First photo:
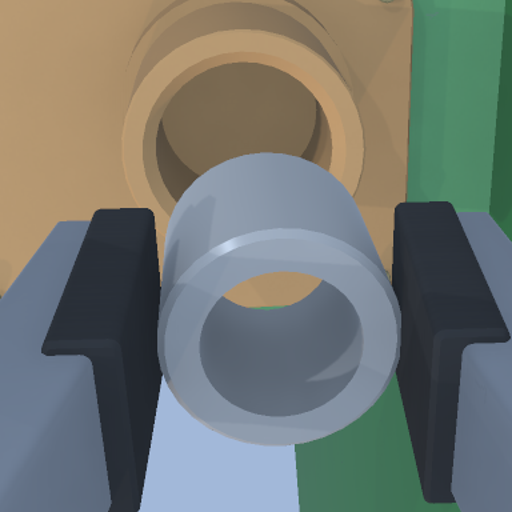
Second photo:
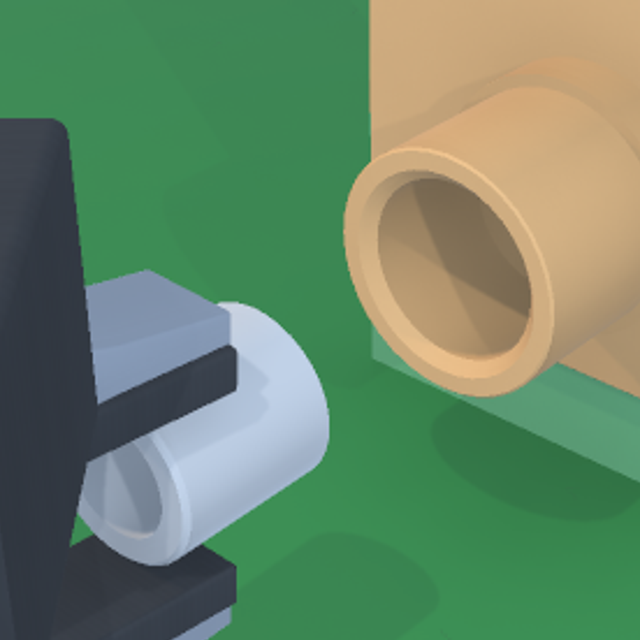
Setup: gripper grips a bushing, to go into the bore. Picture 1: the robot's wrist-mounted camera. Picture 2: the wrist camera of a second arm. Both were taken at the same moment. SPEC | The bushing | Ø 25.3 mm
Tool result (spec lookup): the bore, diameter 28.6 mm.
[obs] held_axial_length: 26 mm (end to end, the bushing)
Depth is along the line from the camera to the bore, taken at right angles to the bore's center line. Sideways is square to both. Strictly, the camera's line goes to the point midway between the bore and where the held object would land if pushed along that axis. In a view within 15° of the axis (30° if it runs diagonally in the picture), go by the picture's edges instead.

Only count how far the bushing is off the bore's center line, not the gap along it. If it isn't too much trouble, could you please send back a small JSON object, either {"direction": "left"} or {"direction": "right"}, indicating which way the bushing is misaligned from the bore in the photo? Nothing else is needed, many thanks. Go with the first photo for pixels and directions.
{"direction": "right"}
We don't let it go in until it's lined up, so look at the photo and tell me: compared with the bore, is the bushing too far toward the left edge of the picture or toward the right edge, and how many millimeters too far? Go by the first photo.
Toward the right edge, 1 mm
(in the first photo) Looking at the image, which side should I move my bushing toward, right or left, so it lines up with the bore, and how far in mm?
Left, 1 mm
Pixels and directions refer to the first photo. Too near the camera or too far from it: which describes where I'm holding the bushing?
Too far from it.
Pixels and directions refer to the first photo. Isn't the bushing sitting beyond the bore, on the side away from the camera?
Yes
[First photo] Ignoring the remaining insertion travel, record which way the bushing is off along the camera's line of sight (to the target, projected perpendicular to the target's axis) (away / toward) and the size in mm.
Away, 1 mm
